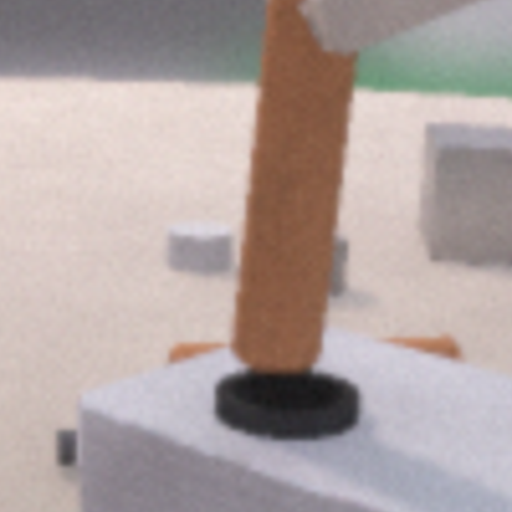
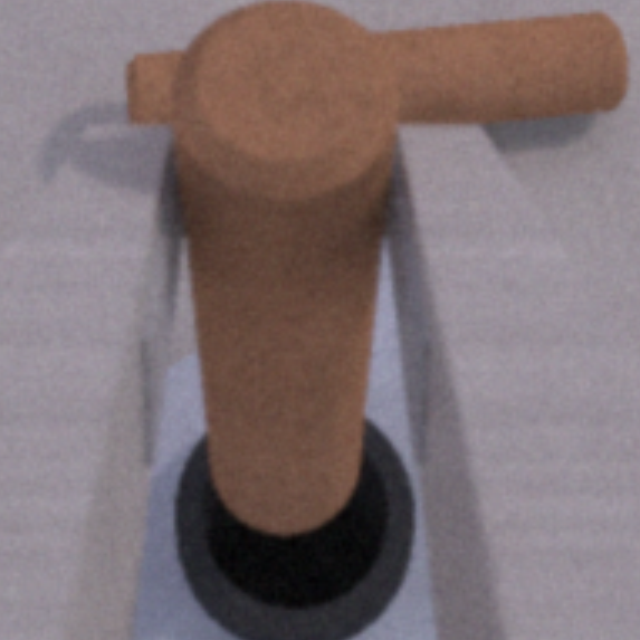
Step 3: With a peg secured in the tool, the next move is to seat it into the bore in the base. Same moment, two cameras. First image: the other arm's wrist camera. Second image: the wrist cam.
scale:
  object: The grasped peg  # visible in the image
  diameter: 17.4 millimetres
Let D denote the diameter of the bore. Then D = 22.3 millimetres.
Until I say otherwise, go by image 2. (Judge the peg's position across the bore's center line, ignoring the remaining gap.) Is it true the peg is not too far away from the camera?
No
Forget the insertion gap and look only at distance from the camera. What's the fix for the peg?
Move it toward the camera.
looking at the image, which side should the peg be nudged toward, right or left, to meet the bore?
right
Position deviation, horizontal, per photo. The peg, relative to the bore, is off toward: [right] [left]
Left
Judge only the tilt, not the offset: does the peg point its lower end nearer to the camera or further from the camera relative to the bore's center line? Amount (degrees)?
further, 4 degrees
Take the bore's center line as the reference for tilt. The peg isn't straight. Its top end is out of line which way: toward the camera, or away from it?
toward
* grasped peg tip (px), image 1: [274, 363]
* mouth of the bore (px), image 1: [287, 390]
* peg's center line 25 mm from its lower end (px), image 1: [289, 237]
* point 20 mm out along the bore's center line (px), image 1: [292, 292]
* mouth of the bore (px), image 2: [294, 509]
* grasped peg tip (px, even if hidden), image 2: [284, 460]
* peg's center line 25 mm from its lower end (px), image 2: [284, 381]
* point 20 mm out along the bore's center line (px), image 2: [296, 440]
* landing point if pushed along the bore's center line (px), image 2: [284, 481]
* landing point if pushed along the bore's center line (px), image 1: [273, 393]
